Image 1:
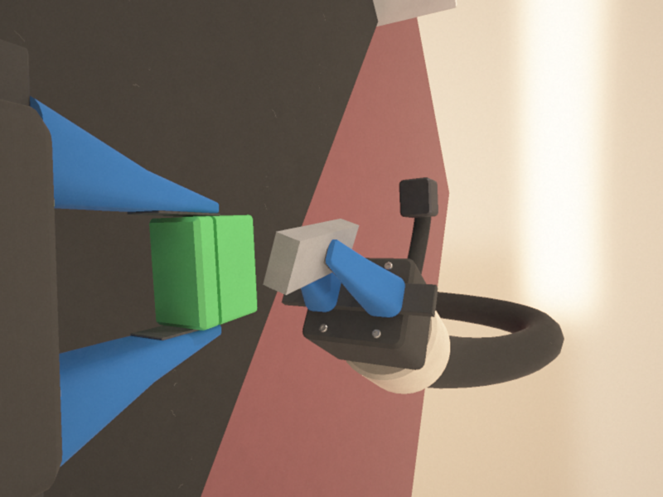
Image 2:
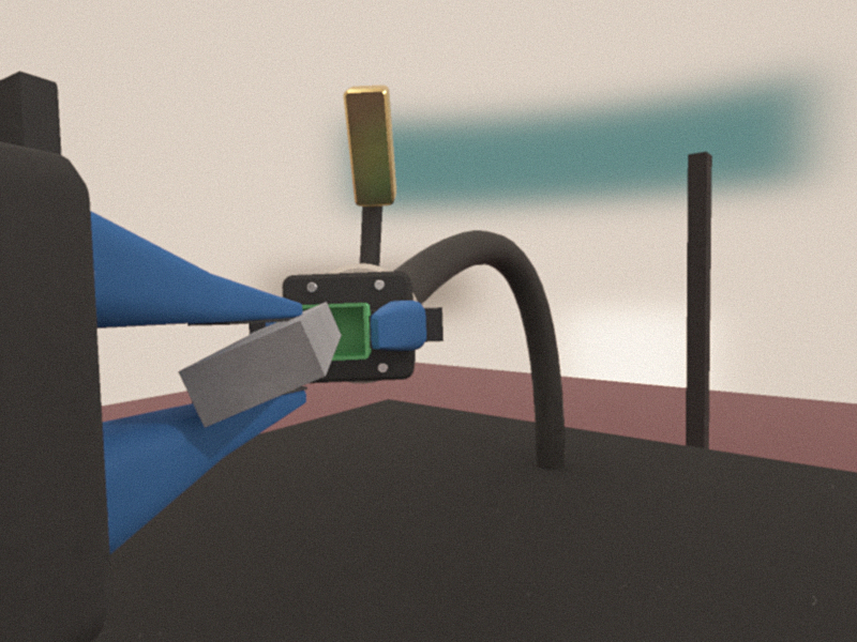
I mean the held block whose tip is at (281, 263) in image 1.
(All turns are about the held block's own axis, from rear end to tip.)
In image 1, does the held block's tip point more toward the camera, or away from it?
toward
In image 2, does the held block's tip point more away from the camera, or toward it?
away
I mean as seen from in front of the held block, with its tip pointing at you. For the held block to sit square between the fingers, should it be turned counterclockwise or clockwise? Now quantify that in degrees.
counterclockwise, 20.7°
